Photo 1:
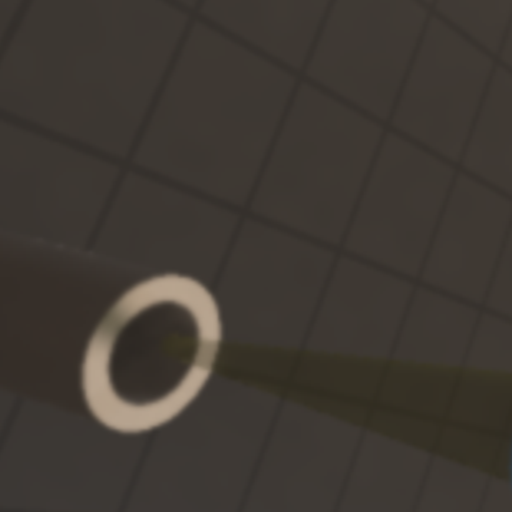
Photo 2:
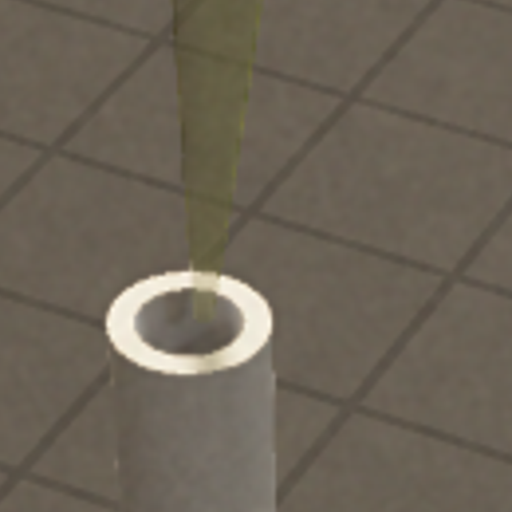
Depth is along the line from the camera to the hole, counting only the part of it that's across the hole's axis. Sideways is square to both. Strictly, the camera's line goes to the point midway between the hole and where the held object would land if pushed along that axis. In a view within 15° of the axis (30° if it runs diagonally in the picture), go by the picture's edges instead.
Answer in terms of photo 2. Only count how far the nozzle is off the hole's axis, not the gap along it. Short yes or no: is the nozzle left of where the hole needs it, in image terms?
No
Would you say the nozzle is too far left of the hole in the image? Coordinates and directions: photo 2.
No
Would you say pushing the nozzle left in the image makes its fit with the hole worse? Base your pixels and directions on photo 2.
No
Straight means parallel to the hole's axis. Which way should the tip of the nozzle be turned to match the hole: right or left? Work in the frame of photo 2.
Right
